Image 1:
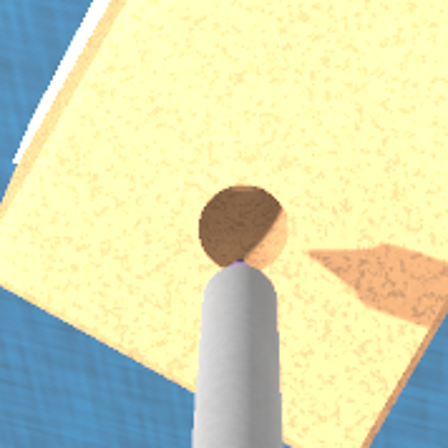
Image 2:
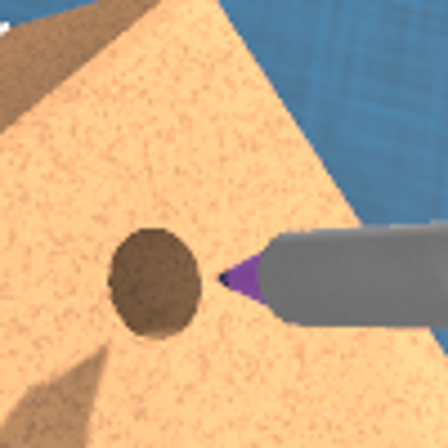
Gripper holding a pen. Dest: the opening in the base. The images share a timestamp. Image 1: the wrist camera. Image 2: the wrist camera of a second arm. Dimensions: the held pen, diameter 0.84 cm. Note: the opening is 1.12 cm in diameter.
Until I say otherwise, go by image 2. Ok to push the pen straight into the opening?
Yes. It's lined up and straight, so guide it straight in.
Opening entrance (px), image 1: [243, 229]
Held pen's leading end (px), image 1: [240, 262]
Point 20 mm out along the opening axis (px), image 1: [243, 297]
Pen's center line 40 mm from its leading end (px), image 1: [237, 434]
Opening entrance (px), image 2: [155, 283]
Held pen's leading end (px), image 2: [219, 279]
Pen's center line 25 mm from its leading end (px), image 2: [412, 276]
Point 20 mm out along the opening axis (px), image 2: [286, 282]
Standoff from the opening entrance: 10.3 mm
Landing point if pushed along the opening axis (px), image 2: [156, 280]
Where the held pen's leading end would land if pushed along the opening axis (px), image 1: [240, 229]
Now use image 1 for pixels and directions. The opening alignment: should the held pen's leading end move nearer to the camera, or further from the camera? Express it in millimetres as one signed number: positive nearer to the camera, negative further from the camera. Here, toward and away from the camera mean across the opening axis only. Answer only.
0.0
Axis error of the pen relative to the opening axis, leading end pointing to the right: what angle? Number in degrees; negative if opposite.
0
